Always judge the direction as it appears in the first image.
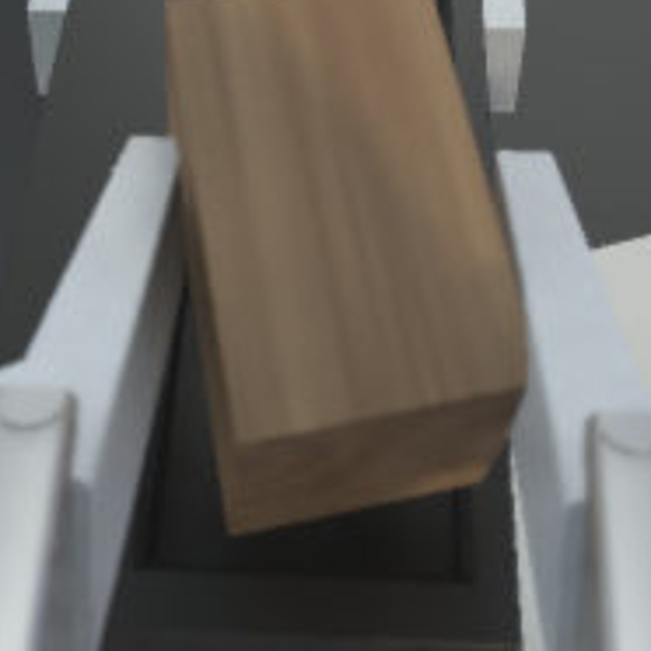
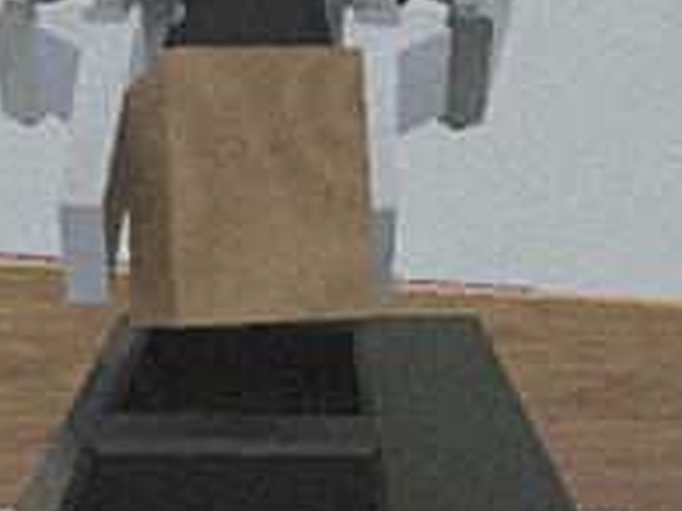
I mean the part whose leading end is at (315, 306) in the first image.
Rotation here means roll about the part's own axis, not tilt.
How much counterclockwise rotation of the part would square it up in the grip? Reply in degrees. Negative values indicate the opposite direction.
-14
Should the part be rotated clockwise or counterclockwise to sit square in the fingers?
clockwise
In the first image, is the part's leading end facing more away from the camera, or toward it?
away
